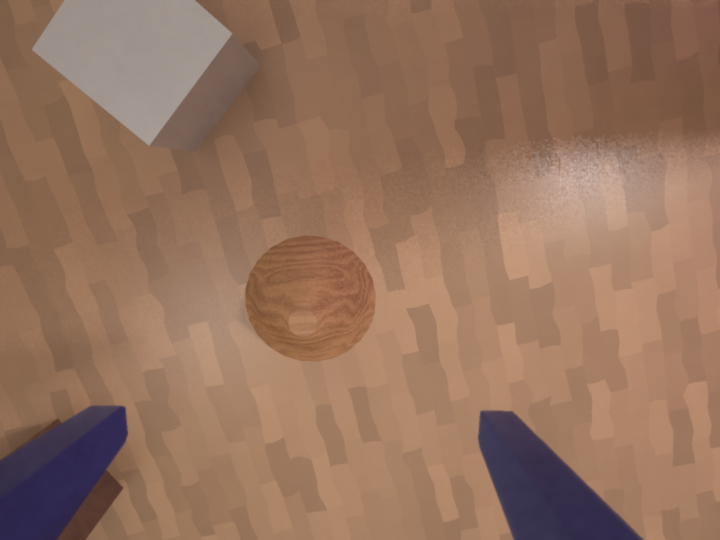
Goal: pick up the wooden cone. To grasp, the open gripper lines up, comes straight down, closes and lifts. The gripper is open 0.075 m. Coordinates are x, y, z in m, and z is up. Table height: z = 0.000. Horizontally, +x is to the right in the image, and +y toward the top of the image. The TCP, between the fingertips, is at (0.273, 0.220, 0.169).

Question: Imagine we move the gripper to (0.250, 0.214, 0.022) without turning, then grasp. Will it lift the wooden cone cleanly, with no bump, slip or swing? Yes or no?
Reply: No

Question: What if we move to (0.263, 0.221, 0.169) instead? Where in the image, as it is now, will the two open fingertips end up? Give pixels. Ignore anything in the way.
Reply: (76, 415) and (430, 420)
